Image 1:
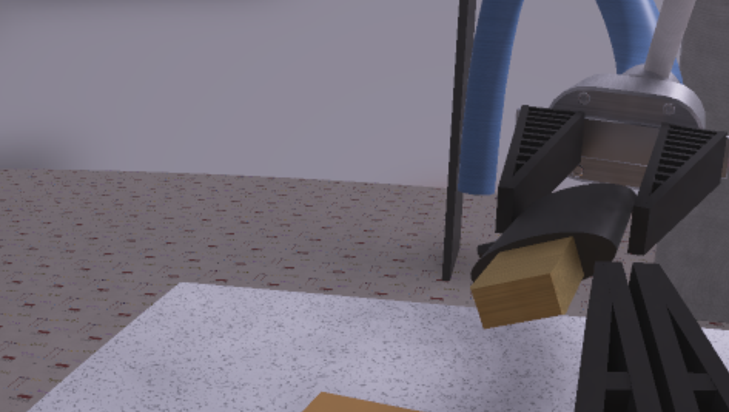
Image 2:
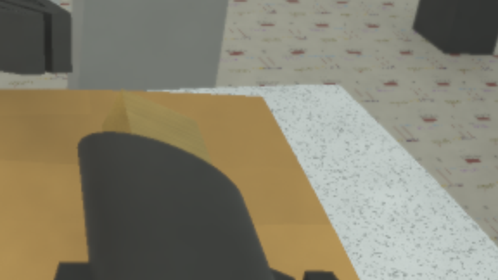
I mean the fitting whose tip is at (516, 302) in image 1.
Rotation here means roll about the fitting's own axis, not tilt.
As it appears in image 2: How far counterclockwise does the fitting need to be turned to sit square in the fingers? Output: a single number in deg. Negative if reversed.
21
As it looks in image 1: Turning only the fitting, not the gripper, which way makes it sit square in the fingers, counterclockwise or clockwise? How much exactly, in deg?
21° clockwise
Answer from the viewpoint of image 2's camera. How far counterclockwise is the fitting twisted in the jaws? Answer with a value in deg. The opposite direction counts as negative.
-21
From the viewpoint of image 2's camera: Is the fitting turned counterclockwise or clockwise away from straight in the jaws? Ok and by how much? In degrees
21° clockwise
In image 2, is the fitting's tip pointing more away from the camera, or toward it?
Away
